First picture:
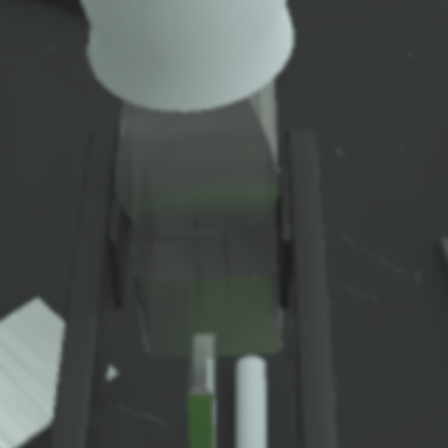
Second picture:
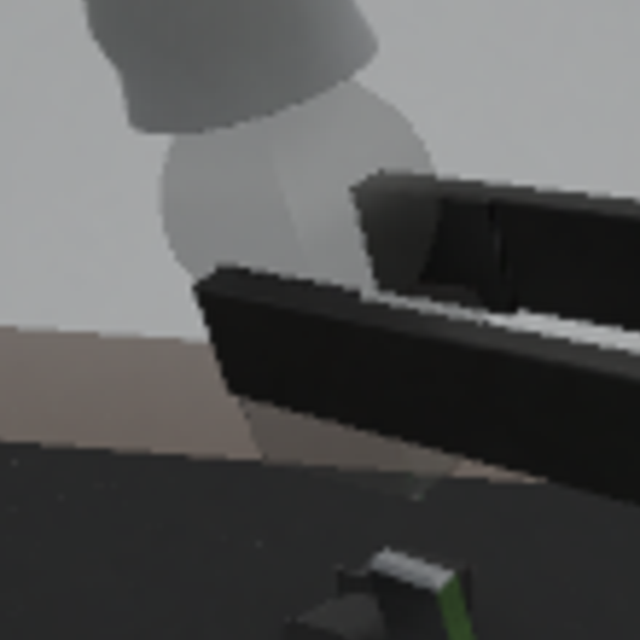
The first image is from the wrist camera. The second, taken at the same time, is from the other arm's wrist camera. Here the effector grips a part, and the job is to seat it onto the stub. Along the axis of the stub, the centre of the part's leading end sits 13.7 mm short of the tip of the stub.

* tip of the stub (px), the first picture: (200, 360)
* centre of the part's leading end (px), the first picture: (215, 288)
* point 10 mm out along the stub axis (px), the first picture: (199, 309)
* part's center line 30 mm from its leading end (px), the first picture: (195, 85)
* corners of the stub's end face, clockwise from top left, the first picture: (195, 335), (207, 335), (206, 385), (193, 385)
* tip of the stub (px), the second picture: (408, 563)
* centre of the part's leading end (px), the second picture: (387, 437)
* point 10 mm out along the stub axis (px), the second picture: (384, 480)
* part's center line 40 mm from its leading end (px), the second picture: (232, 29)
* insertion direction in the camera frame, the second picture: [0.21, 0.81, 0.55]
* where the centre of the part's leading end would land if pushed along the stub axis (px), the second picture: (420, 552)
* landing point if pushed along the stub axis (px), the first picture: (216, 359)
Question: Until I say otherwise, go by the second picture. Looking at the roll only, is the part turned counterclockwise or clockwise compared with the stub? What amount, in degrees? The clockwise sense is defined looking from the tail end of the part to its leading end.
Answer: 0°
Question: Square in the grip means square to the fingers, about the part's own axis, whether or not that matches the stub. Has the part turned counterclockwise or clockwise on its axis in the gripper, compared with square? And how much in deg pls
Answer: 0°
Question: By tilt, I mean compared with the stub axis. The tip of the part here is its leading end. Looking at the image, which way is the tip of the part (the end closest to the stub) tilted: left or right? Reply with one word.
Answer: right
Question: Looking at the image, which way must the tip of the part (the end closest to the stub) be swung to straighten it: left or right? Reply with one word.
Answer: left
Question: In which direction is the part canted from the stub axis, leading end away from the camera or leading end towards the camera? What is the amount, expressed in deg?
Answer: 0°
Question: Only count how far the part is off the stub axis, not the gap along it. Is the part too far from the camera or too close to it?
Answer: Too far from the camera, by 1.4 mm.
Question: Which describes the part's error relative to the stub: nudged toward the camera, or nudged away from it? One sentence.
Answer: It's nudged away from the camera.
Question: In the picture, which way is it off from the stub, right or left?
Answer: right
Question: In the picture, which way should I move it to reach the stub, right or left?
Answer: left
